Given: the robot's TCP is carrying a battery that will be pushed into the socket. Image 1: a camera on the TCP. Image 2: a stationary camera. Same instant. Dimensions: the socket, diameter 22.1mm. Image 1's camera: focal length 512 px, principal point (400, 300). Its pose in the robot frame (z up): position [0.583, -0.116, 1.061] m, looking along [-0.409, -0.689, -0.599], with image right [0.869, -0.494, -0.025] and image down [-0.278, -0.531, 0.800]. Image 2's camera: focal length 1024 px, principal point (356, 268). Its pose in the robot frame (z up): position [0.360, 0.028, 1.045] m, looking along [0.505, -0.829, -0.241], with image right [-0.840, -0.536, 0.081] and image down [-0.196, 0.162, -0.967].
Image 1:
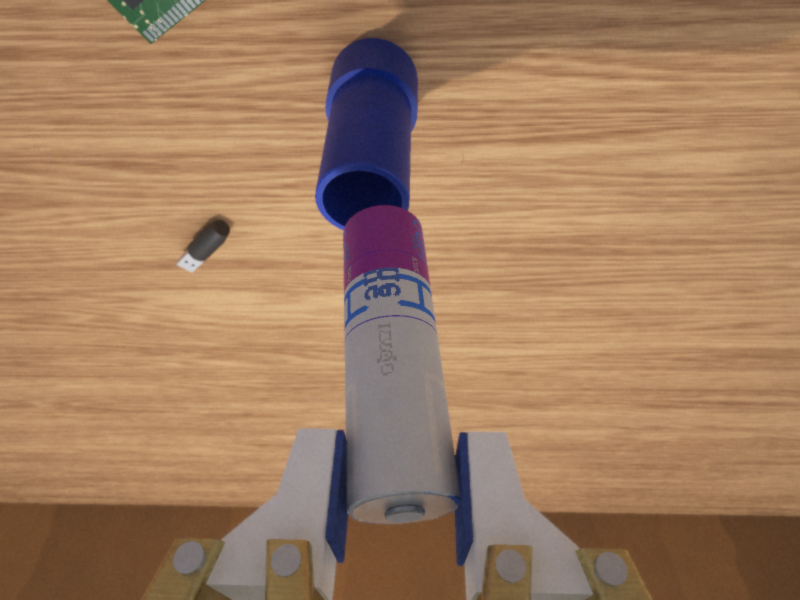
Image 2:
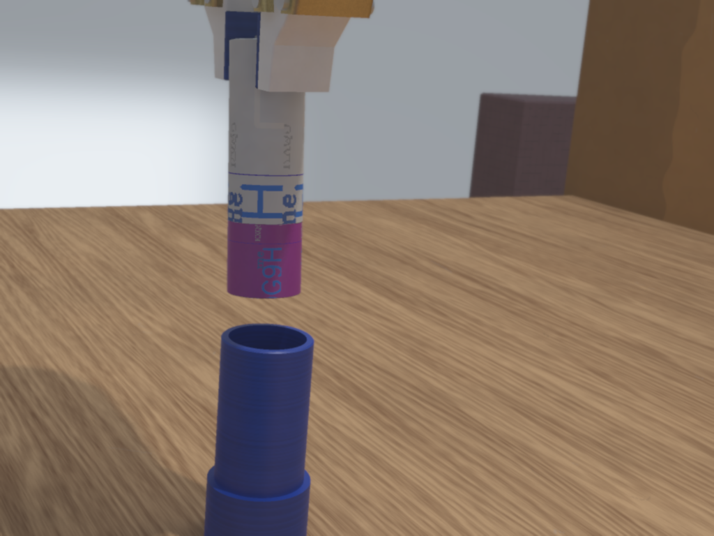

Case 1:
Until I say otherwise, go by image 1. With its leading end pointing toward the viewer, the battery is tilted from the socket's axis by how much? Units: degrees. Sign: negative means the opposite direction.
-1

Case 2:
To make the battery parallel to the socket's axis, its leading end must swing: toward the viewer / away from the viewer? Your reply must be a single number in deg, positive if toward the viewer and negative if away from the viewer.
1

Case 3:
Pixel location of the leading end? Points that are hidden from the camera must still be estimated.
(382, 234)

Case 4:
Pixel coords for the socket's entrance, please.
(362, 202)

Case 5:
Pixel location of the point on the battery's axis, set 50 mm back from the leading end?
(396, 408)

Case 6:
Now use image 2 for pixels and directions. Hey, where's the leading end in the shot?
(263, 292)

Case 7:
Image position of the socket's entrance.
(267, 337)

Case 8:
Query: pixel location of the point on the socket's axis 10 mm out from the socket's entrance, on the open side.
(270, 302)

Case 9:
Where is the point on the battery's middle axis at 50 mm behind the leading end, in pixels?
(266, 114)

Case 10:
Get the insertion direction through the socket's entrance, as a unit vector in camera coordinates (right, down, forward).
[-0.08, 0.97, 0.24]

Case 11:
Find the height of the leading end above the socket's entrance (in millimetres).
11.2 mm

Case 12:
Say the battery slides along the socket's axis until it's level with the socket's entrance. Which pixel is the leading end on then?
(261, 330)

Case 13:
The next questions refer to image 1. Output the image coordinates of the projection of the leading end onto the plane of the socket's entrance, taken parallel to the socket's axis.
(384, 204)
